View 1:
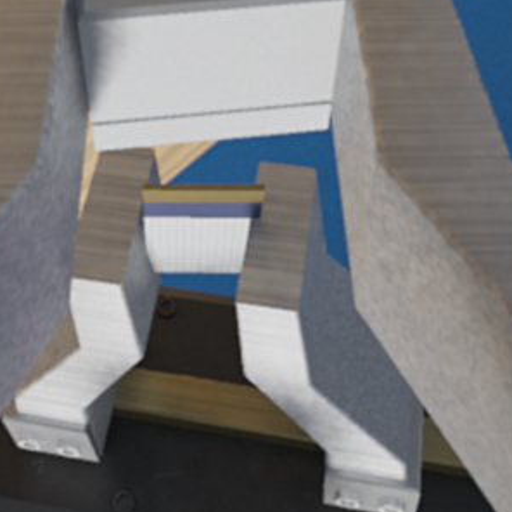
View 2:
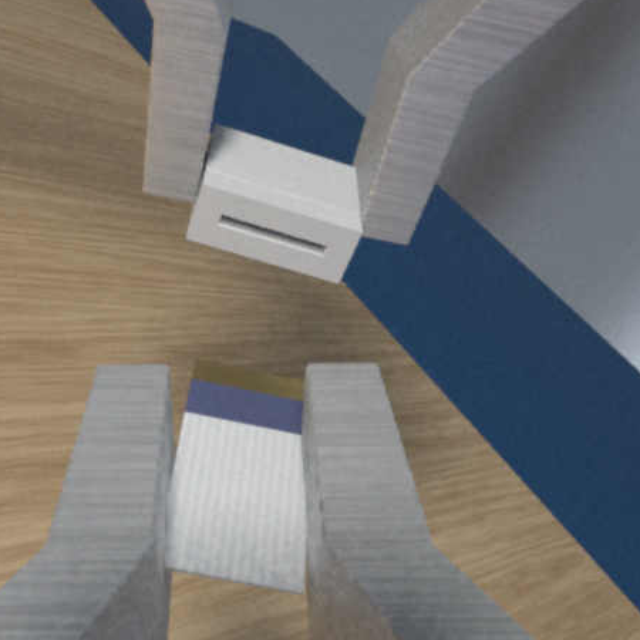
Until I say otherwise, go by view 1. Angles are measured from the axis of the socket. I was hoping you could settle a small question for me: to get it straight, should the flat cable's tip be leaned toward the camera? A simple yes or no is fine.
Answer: No
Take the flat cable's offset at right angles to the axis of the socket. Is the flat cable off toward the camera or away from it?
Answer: away
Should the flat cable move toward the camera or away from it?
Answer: toward
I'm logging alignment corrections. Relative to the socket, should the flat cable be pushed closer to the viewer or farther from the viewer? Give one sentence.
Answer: It should be pushed closer to the viewer.
